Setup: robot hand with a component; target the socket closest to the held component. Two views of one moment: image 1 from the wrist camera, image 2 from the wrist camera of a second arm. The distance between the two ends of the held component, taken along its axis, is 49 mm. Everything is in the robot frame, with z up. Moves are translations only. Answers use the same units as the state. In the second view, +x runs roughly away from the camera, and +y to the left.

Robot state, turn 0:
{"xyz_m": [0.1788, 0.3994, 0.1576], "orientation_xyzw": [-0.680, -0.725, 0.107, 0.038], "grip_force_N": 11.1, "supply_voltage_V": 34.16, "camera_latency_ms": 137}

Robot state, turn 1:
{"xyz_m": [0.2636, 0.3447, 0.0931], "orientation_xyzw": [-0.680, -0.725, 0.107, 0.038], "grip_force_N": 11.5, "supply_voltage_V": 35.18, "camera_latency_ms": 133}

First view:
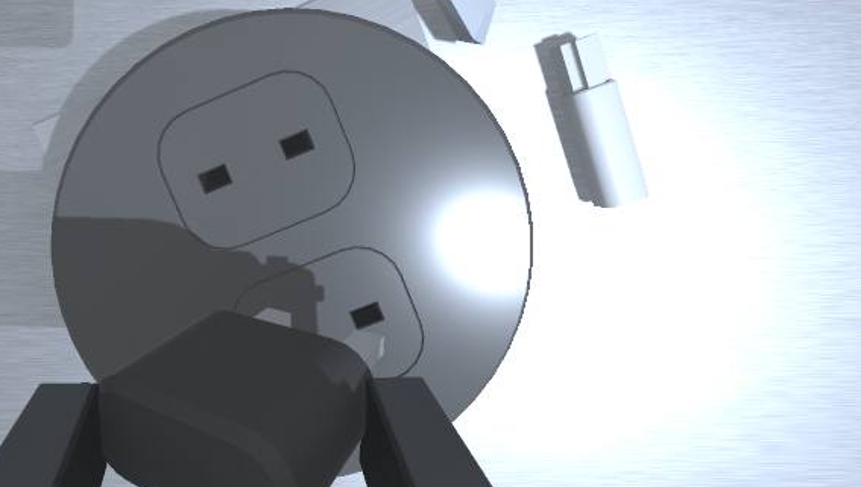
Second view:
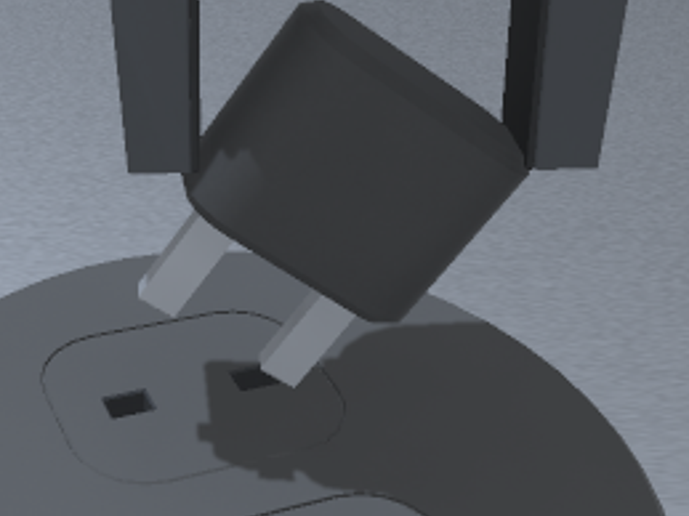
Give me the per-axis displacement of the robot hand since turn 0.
[0.0848, -0.0547, -0.0645]
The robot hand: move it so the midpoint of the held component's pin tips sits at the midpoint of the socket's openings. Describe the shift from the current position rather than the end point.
[0.0064, 0.0028, -0.0158]
